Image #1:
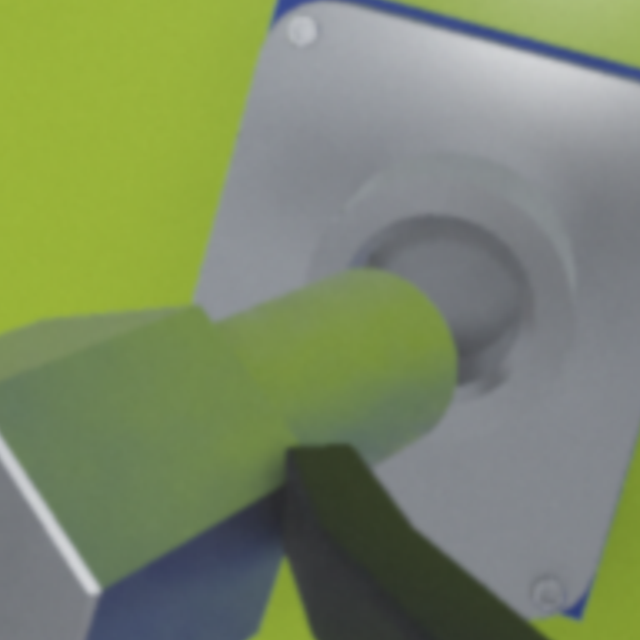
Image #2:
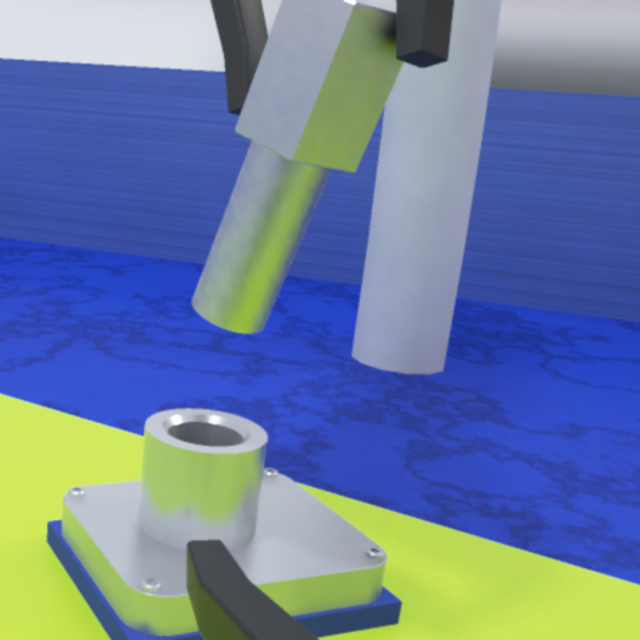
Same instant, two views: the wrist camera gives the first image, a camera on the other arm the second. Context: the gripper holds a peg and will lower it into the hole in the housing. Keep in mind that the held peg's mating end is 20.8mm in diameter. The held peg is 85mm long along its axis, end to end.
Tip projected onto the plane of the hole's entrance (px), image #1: (398, 299)
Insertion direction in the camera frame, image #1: [0.27, -0.06, 0.96]
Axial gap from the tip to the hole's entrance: 36.0 mm
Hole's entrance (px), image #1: (435, 309)
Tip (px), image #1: (370, 358)
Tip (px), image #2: (228, 312)
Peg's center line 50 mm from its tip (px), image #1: (144, 472)
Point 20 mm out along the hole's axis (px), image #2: (213, 363)
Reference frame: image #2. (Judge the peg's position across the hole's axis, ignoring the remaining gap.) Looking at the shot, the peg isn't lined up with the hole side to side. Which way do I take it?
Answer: Left
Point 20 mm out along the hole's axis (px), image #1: (424, 341)
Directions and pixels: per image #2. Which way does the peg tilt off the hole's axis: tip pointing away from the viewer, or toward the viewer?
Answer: Away
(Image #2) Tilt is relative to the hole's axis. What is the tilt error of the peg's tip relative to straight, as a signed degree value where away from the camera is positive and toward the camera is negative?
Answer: +12.3°
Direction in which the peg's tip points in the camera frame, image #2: [-0.26, 0.83, 0.49]
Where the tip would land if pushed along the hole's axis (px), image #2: (214, 436)
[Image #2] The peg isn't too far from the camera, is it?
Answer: No, it isn't.
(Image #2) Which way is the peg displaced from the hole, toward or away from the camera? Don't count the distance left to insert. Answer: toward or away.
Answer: toward
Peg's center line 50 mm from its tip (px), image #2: (297, 139)
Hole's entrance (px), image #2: (206, 429)
